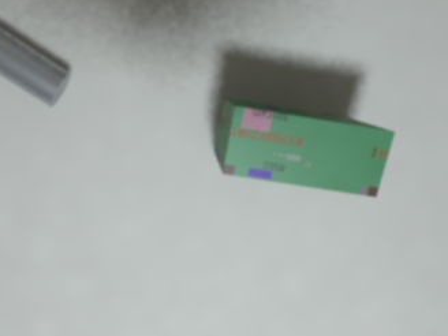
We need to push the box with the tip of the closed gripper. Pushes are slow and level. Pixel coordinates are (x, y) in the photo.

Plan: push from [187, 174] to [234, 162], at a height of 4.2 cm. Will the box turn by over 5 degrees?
No
